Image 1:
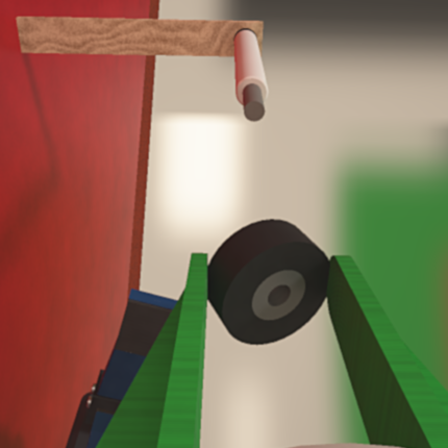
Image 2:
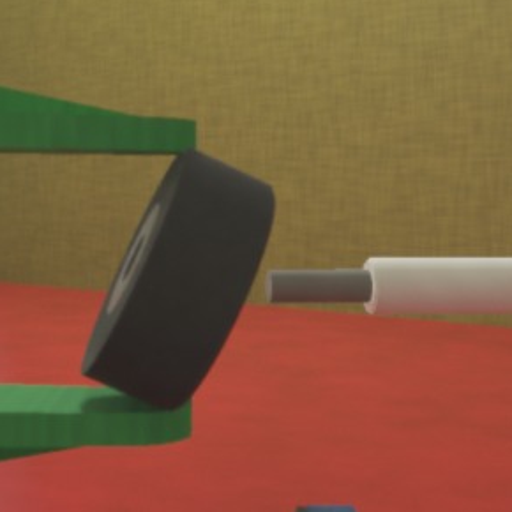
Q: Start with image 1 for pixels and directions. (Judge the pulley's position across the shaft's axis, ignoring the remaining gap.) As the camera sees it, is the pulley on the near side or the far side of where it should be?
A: the far side
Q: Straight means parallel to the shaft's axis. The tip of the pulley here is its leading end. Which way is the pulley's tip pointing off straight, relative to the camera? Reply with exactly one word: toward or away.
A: toward
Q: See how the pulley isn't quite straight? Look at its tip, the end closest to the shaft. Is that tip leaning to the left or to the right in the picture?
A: Left
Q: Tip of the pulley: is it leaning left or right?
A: Left.
